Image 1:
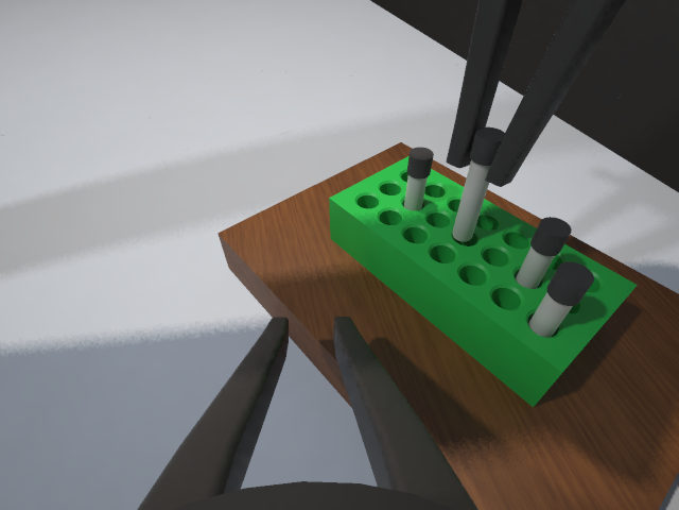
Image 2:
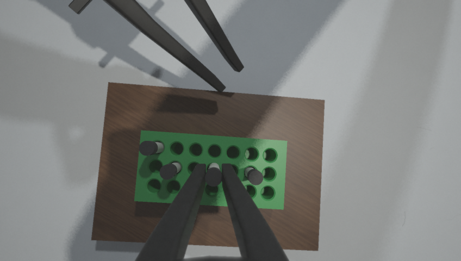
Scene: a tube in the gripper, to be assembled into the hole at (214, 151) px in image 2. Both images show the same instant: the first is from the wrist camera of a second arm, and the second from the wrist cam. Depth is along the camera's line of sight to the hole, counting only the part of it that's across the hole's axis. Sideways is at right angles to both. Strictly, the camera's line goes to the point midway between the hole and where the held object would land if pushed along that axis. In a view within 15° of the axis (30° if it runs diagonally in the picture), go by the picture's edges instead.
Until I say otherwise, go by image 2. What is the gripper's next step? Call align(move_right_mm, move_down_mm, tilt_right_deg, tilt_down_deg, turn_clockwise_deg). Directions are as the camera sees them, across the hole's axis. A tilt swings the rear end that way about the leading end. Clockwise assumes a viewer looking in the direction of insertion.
align(0.1, -14.5, -1, -1, 0)

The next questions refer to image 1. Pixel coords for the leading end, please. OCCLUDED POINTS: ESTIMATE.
(461, 235)

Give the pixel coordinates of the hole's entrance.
(443, 252)

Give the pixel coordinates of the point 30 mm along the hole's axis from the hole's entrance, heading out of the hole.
(456, 200)

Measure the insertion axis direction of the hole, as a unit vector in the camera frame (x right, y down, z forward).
[0.01, 0.69, 0.73]

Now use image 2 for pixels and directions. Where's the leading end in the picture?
(214, 167)

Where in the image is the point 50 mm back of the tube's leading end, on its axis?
(213, 177)

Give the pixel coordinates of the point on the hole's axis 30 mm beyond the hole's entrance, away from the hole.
(213, 152)

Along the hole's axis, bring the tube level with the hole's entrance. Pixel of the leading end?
(214, 167)

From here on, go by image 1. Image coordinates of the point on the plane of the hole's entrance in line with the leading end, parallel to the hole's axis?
(461, 237)
